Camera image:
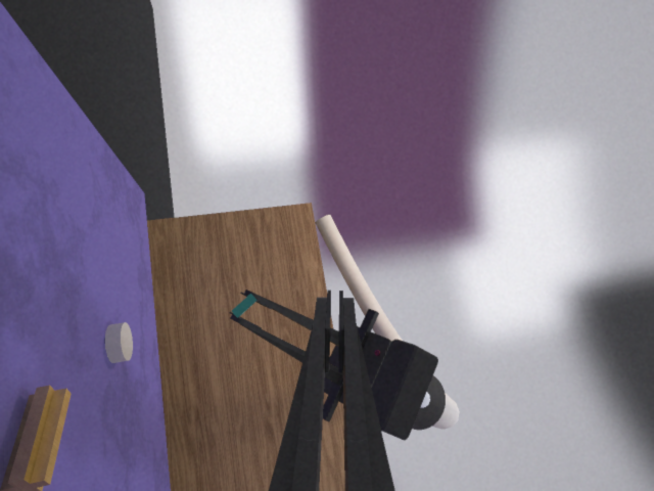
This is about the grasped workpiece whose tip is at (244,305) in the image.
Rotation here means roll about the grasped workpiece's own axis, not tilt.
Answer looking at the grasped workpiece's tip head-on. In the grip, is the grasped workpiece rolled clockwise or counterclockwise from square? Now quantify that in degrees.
Clockwise, 20°
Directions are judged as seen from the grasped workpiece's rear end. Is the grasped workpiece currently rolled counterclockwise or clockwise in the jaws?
Counterclockwise
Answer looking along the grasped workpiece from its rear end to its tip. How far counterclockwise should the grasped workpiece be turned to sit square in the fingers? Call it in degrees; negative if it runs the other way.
-20
